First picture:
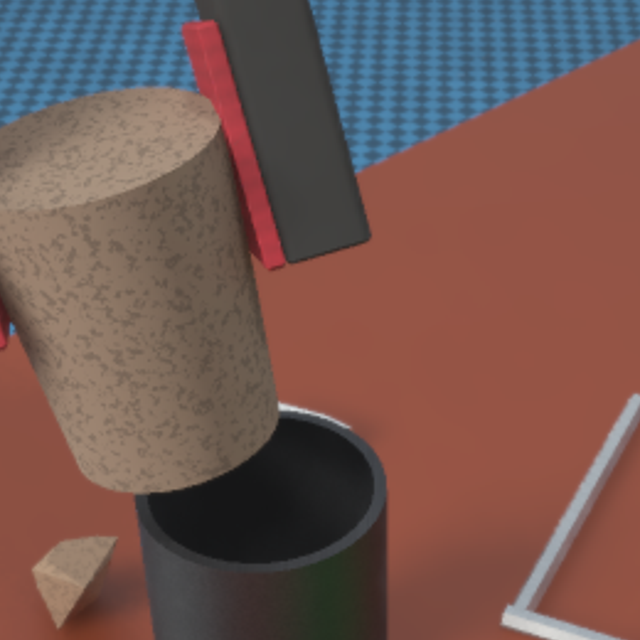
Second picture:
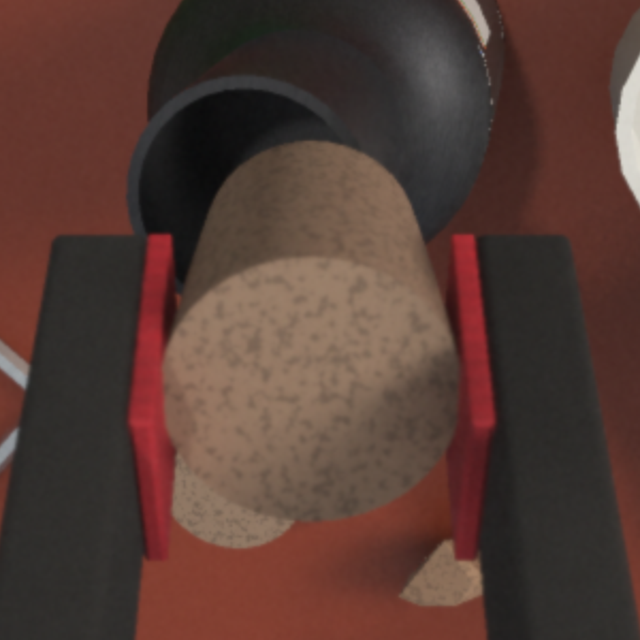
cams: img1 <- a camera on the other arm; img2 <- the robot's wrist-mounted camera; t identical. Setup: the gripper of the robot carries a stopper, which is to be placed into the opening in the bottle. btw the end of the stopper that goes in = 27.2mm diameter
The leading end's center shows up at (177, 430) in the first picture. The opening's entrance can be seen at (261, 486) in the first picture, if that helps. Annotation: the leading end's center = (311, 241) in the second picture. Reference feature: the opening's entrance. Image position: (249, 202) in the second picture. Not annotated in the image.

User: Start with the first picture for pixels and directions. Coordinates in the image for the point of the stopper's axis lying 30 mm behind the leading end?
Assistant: (104, 201)
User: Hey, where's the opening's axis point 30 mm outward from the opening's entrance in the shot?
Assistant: (246, 279)
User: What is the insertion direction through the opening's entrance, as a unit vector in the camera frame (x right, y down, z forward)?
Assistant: [-0.02, 0.74, 0.67]
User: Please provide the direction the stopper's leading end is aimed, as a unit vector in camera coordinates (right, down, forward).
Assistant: [0.17, 0.78, 0.60]
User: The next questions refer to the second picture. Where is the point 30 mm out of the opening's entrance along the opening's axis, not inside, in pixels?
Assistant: (194, 273)
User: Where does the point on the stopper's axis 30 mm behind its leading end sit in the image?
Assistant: (311, 363)
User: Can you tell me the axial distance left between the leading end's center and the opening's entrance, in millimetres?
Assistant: 9.3 mm
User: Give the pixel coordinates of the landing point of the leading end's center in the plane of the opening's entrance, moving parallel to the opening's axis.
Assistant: (322, 220)
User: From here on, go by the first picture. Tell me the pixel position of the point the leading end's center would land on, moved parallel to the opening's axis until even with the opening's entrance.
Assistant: (184, 490)
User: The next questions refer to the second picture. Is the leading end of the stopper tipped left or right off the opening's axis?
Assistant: Left
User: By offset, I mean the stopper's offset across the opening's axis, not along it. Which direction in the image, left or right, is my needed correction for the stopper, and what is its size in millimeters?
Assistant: Left, 9.1 mm
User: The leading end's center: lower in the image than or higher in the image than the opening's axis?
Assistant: Lower
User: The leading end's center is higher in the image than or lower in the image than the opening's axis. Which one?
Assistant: Lower
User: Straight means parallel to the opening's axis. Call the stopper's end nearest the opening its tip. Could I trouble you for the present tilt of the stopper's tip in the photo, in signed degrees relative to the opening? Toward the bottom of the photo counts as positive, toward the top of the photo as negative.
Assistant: -8°
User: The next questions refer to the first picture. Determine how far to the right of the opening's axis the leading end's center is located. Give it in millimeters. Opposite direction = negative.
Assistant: -9.3
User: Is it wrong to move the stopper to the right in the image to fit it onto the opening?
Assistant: No
